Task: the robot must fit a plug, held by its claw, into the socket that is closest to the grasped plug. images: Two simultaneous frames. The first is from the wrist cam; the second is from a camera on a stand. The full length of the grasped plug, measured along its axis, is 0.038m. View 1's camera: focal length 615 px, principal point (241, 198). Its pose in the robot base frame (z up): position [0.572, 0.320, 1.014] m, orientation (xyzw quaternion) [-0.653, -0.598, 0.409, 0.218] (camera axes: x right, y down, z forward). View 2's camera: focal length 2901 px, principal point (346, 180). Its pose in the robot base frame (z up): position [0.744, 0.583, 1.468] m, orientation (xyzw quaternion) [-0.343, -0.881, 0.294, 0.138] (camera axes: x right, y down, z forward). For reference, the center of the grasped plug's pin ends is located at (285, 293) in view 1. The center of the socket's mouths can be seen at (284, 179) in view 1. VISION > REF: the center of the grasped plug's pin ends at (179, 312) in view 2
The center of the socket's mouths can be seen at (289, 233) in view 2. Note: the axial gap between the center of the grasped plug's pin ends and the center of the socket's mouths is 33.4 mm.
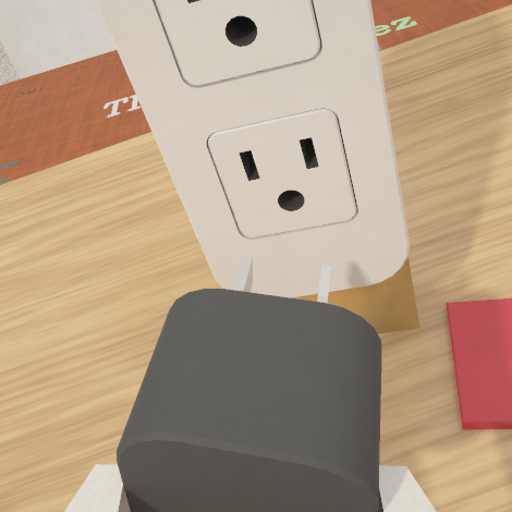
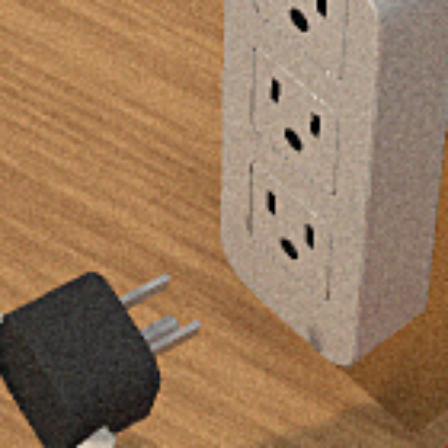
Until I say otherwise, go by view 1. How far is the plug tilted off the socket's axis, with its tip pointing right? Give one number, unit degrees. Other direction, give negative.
8.3
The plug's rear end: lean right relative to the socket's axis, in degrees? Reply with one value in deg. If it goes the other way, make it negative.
-8.3
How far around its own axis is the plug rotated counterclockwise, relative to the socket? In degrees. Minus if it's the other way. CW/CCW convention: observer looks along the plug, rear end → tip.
-15.4
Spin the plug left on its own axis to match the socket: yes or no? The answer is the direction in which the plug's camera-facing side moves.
yes
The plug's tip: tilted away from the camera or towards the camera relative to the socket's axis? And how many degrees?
1.3° towards
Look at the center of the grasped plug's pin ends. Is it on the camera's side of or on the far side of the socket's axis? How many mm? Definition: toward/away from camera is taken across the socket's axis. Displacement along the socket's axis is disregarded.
0.0 mm
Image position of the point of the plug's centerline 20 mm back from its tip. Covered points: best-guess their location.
(266, 395)
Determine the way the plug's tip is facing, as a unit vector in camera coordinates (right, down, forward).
[0.19, -0.62, 0.76]
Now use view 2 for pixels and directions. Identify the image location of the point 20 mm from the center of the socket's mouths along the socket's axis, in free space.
(224, 280)
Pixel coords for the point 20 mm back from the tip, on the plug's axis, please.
(102, 353)
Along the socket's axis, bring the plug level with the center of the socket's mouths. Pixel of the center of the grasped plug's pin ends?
(289, 232)
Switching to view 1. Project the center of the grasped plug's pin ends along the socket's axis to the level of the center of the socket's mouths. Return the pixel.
(284, 179)
